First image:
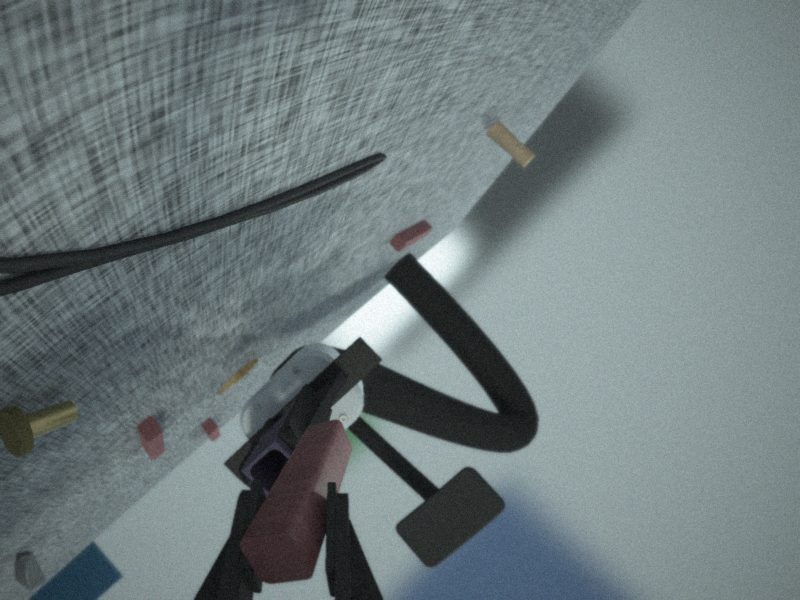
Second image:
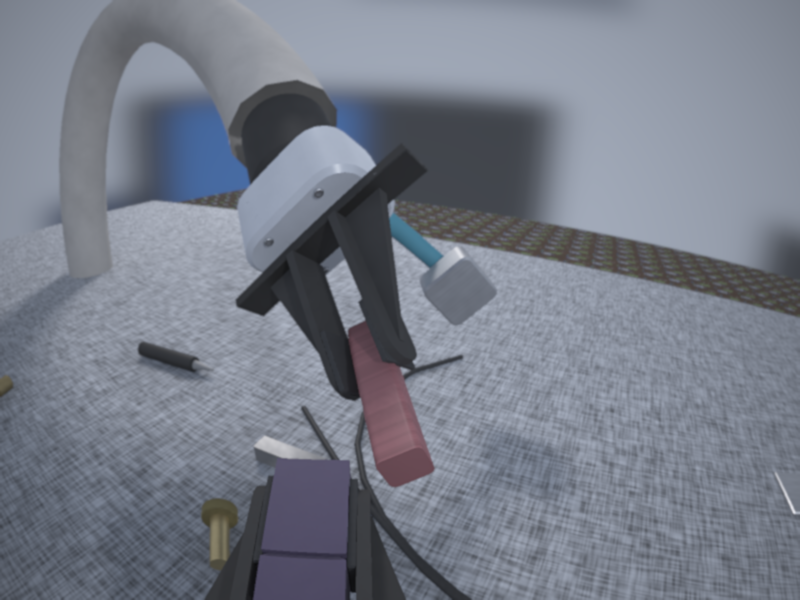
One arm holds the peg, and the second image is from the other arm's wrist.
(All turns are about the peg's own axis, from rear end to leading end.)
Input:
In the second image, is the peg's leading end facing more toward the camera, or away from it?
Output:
Toward
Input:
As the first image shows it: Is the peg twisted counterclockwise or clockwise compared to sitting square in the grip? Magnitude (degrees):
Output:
20.5 deg counterclockwise
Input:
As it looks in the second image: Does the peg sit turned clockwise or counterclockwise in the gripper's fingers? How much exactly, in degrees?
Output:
20.5 deg clockwise
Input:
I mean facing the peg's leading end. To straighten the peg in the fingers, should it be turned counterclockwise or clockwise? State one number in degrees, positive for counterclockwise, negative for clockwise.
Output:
20.5
